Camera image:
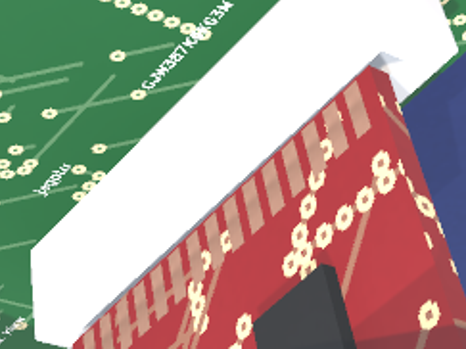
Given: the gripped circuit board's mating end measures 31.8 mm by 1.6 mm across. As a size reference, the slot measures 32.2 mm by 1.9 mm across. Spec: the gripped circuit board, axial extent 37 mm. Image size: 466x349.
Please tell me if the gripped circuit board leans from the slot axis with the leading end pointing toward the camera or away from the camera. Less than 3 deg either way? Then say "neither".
neither
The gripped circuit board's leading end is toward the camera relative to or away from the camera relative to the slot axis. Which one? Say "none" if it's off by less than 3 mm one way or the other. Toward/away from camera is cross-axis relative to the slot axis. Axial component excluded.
none
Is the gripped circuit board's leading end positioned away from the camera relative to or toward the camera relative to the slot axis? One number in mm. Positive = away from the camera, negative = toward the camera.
0
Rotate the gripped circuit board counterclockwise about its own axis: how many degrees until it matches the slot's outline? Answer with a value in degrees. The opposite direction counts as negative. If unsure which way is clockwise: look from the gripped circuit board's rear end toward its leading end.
0
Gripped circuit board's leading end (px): (217, 216)
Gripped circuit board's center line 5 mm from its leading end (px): (230, 282)
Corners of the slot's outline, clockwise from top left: (81, 328), (381, 50), (405, 60), (104, 334)
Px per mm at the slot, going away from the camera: 9.0
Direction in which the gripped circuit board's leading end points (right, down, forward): [-0.19, -0.65, 0.74]
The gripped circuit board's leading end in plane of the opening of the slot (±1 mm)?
Yes
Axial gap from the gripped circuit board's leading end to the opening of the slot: 0 mm
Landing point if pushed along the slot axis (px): (216, 210)
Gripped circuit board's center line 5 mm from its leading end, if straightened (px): (230, 283)
